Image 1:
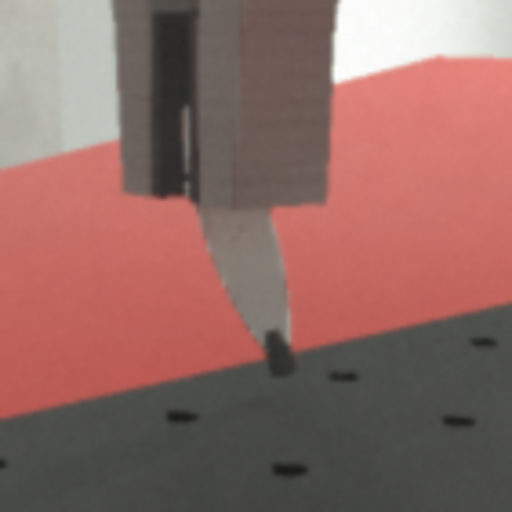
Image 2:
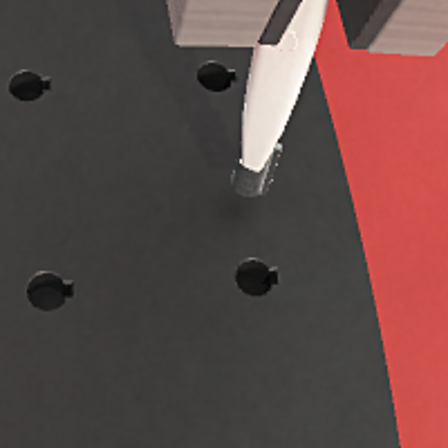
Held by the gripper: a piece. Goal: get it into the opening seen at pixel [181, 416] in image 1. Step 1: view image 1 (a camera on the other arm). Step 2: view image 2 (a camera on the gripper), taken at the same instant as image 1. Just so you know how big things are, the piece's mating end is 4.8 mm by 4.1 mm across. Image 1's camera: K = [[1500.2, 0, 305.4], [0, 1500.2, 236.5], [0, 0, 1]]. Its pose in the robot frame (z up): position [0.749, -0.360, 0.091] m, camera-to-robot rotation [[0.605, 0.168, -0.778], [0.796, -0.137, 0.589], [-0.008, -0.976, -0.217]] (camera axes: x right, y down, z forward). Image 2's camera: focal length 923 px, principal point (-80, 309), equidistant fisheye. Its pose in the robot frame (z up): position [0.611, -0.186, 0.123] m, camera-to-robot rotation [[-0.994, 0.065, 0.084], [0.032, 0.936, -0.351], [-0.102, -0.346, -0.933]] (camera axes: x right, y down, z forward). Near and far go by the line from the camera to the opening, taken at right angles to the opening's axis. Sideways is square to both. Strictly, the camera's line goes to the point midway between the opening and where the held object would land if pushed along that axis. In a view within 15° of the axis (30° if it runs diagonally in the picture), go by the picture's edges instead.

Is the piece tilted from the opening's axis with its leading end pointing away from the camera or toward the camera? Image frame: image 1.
Away
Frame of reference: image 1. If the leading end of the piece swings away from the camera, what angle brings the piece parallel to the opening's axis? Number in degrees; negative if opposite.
-6
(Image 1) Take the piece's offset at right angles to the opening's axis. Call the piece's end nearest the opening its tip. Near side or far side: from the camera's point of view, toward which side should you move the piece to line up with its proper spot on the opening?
Near side
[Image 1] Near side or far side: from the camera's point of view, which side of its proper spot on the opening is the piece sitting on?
Far side
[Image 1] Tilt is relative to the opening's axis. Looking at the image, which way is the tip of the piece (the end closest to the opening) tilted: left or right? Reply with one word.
right
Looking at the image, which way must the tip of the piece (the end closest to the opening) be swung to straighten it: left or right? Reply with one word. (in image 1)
left
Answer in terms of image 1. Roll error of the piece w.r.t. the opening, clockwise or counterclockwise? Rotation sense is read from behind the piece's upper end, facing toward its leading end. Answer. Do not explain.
Clockwise
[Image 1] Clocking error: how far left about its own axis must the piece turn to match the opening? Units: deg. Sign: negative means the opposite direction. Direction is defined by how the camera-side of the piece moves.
-30
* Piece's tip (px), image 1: (285, 371)
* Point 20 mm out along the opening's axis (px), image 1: (177, 277)
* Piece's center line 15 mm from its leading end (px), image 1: (254, 280)
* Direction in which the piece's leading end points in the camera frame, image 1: [0.28, 0.90, 0.32]
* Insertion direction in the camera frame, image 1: [0.01, 0.98, 0.22]
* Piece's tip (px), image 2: (246, 185)
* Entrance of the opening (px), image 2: (214, 76)
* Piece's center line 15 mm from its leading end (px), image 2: (274, 90)
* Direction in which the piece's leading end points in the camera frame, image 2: [0.04, 0.61, 0.79]
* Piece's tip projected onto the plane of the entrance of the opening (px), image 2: (241, 196)
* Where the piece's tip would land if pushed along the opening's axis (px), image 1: (285, 390)
